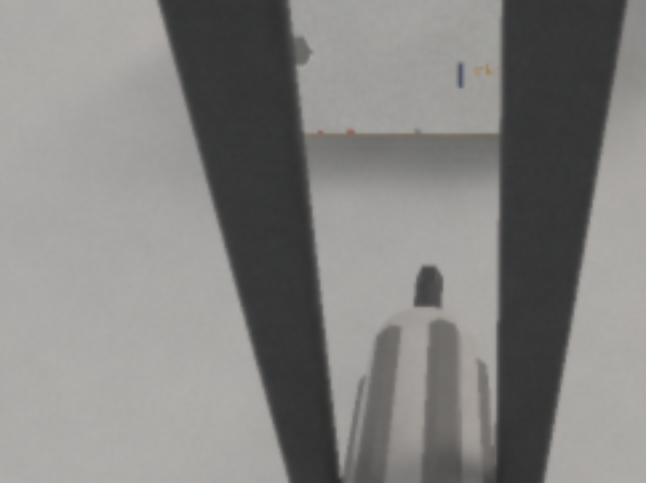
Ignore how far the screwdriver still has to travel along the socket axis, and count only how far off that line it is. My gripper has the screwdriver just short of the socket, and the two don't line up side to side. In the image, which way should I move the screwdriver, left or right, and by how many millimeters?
Left, 16 mm

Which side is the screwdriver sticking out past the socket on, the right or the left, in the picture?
right

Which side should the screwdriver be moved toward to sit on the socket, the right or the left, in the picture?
left

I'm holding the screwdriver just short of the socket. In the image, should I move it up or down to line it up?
up
